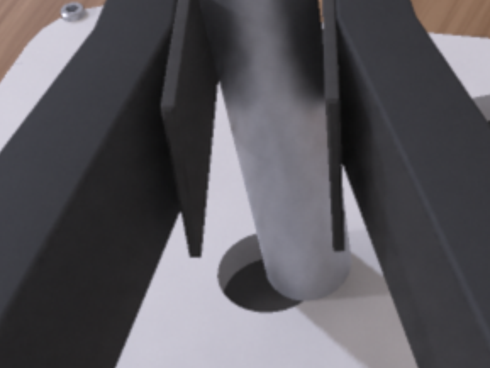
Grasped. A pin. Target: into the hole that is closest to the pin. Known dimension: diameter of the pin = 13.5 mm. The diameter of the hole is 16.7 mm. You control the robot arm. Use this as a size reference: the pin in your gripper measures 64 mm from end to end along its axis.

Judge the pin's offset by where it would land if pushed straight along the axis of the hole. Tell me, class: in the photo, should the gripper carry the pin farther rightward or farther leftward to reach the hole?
It should carry it farther leftward.
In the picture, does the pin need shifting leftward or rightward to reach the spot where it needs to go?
It needs shifting leftward.
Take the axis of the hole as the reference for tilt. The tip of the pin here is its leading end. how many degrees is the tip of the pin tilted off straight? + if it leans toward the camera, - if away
-8°
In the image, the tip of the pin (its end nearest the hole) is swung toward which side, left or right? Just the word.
right
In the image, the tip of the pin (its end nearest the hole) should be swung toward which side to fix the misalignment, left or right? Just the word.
left
